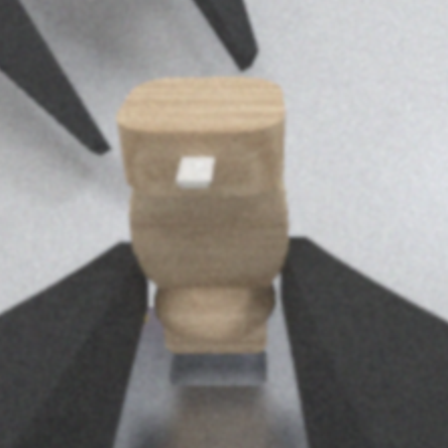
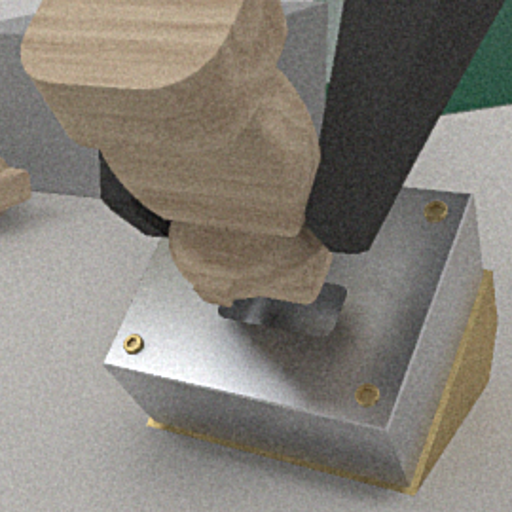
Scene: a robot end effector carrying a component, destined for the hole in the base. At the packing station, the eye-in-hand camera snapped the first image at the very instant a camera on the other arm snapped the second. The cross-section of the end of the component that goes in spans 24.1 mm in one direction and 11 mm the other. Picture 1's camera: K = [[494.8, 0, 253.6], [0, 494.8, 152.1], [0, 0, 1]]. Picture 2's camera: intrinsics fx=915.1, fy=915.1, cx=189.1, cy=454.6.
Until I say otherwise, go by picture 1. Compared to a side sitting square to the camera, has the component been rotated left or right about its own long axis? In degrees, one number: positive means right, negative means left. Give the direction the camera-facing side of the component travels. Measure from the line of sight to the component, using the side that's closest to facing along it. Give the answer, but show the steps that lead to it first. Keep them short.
Across its tip, its midline runs from (170, 335) to (264, 335)
Square to the camera, that would run from (170, 339) to (264, 331)
So it's rolled about 6° left
Answer: -6
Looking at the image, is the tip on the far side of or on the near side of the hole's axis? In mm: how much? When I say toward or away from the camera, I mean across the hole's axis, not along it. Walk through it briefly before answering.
Picture 1: tip at (217, 335), hole at (219, 365)
Picture 2: tip at (265, 271), hole at (280, 301)
Let g be the gap along the axis, d the offset away from picture 1's camera, and s the offset to the right in picture 1
s ≈ 0.0 mm
In picture 1 it looks 6.8 mm out along the axis: 0.64 g + 0.77 d = 6.8
In picture 2 it looks 6.2 mm out along the axis: 0.58 g - 0.65 d + 0.49 s = 6.2
Solving: g = 10.7 mm, d = 0.0 mm
Answer: 0.0 mm
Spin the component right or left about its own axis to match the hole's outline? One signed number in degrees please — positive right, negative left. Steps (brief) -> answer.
Across its tip, its midline runs from (170, 335) to (264, 335)
Matched to the hole, that would run from (170, 335) to (264, 335)
So it's rolled about 0°
Answer: 0
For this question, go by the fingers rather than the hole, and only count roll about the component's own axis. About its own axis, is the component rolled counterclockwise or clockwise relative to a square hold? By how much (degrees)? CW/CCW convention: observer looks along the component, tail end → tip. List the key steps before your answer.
Across its tip, its midline runs from (170, 335) to (264, 335)
Square in the fingers, that would run from (170, 338) to (264, 333)
So it's rolled about 3° clockwise
Answer: 3° clockwise
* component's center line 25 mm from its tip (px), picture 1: (212, 254)
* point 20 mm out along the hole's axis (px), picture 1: (216, 307)
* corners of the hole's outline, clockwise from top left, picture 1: (174, 347), (266, 347), (267, 385), (167, 385)
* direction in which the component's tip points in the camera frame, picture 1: [0.01, 0.89, 0.46]
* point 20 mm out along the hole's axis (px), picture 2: (251, 241)
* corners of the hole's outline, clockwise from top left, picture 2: (235, 267), (350, 286), (329, 338), (214, 316)
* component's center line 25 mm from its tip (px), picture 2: (224, 184)
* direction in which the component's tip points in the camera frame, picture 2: [0.34, 0.38, 0.86]
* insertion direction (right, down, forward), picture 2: [0.34, 0.38, 0.86]
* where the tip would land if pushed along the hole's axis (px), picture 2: (280, 301)
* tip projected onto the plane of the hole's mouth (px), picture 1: (219, 365)
